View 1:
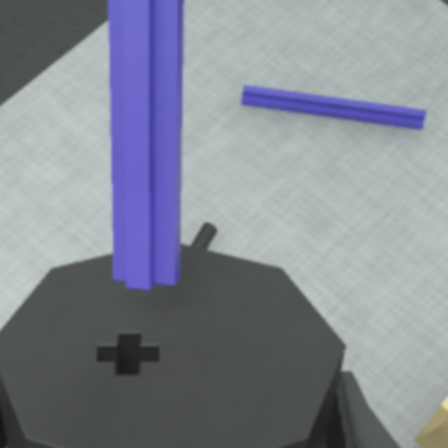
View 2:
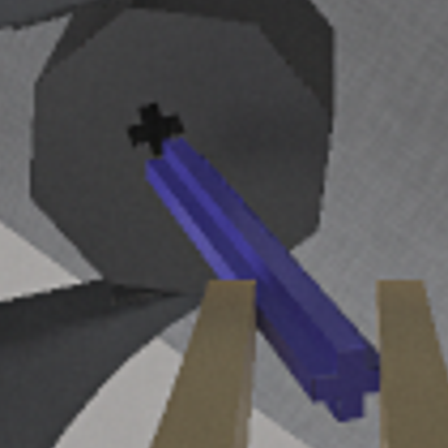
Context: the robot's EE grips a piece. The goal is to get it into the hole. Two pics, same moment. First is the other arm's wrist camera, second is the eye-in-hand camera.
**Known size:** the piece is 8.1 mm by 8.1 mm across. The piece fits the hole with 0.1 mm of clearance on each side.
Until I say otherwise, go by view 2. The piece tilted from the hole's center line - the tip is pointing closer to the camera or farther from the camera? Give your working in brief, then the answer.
Tip at x=174, y=166
50 mm back along its center line: x=276, y=292
If it were straight, that would be at x=132, y=336
The difference has a component of 67.7 px closer to the camera
At about 7.71 px/mm, that's 67.7 / 7.71 = 8.8 mm
Its back end leans asin(8.8 / 50) = 10° that way, so its tip points farther from the camera
So: Farther
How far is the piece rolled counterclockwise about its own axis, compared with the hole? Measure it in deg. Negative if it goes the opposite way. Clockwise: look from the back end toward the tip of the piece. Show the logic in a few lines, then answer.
Across its tip, its midline runs from x=147, y=169 to x=201, y=162
Matched to the hole, that would run from x=148, y=176 to x=200, y=156
So it's rolled about 15° clockwise
So: -15
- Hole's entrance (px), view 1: x=128, y=353
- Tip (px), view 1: x=146, y=280
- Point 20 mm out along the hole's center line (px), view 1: x=123, y=228
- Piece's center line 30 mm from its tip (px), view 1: x=146, y=29
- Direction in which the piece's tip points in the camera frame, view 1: [-0.01, 0.90, 0.44]
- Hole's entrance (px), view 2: x=155, y=130
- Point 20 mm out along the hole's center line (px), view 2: x=139, y=183
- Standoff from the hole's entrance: 9.8 mm
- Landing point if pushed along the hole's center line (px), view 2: x=180, y=141
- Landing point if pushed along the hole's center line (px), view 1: x=148, y=337
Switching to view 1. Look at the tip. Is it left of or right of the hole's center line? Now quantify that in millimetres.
Right, 2.8 mm
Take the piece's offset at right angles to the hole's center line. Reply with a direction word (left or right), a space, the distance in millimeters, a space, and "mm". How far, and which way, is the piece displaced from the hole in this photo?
right 2.8 mm
